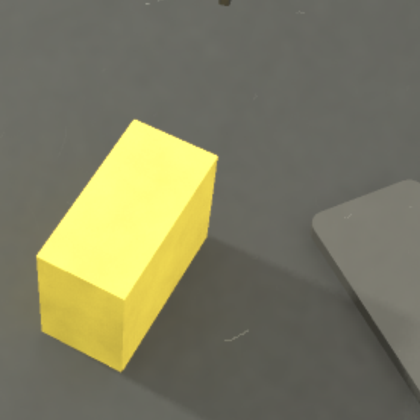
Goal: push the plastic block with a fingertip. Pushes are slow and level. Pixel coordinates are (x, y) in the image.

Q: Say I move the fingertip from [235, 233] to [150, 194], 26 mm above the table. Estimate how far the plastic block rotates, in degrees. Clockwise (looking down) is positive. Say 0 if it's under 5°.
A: -31
